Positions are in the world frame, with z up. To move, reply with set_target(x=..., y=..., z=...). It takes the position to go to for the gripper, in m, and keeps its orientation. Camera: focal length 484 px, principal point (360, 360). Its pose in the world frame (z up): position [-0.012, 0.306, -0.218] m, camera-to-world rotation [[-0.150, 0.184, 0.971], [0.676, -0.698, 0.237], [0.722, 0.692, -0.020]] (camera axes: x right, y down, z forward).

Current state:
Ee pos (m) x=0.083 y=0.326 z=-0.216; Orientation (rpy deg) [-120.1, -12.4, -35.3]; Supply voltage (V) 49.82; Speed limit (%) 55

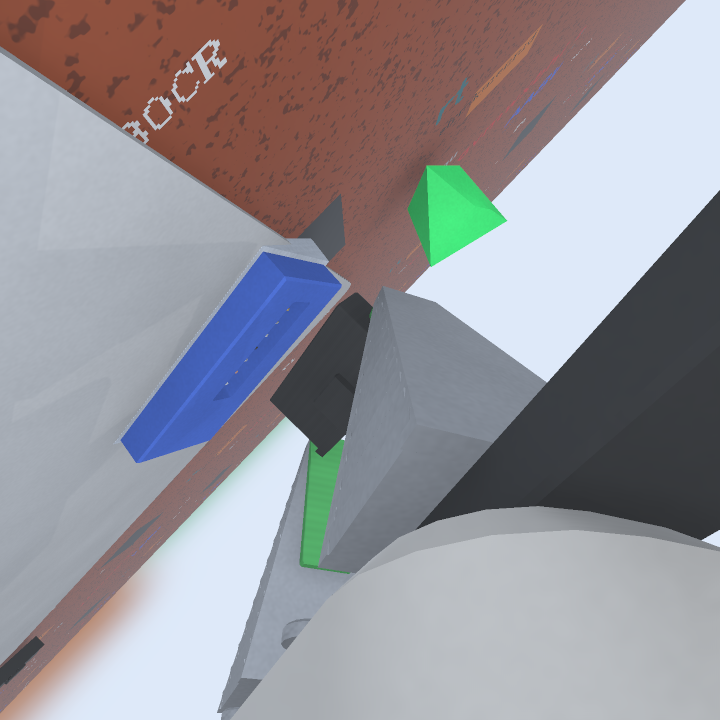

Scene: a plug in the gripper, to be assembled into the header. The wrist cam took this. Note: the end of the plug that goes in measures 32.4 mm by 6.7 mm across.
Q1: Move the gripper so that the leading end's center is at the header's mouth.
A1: set_target(x=0.104, y=0.321, z=-0.226)
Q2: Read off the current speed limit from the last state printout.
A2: 55%
